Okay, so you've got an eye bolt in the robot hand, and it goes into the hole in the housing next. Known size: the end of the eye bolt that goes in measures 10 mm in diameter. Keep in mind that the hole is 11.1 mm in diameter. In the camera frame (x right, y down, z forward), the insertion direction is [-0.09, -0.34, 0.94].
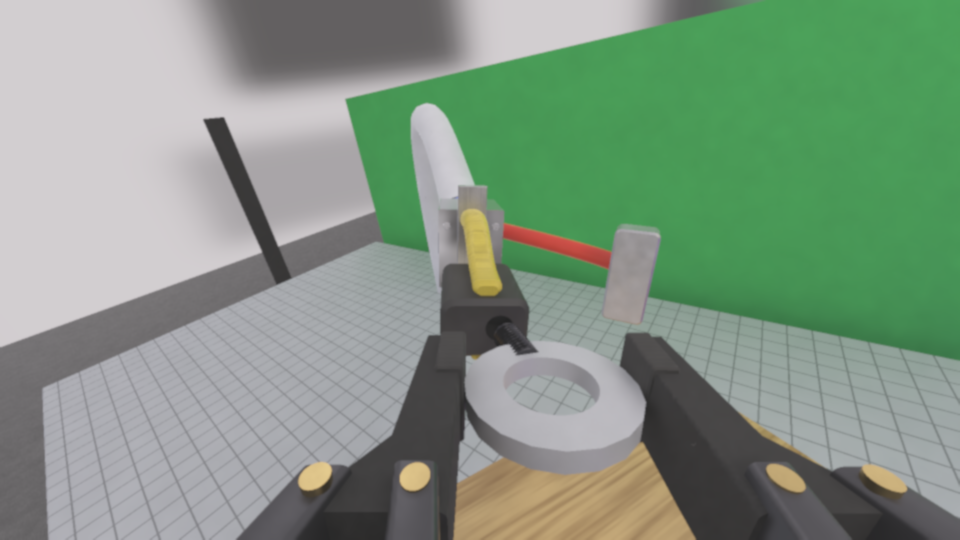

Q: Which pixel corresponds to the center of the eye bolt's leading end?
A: (506, 335)

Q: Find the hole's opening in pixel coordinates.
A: (499, 328)

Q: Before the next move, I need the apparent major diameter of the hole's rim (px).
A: 29 px

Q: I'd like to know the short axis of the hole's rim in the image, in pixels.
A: 25 px

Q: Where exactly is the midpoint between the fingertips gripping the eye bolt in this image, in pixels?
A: (542, 366)

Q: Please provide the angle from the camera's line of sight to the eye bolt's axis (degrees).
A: 33°

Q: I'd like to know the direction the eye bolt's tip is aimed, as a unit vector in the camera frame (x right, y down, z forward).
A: [-0.27, -0.27, 0.93]

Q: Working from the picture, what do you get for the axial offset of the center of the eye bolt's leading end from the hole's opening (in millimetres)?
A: 11 mm

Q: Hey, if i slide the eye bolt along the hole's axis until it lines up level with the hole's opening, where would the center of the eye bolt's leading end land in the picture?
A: (501, 319)

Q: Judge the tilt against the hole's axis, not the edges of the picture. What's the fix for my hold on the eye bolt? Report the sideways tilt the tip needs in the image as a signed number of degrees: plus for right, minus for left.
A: 11°

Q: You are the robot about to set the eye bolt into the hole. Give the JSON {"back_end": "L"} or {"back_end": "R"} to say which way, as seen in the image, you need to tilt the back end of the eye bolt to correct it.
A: {"back_end": "L"}

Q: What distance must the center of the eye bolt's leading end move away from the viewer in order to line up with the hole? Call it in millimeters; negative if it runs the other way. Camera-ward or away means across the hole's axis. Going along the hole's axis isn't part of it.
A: 3

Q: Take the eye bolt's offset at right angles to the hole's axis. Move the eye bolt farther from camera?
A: Yes

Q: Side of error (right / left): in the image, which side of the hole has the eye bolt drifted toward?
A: Right
